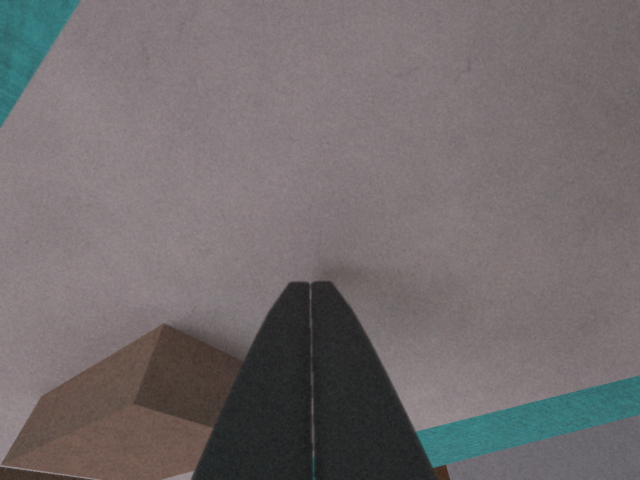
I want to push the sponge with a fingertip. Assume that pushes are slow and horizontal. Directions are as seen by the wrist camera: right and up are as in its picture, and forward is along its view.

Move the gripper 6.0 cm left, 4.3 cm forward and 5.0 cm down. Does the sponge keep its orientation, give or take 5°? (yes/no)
yes
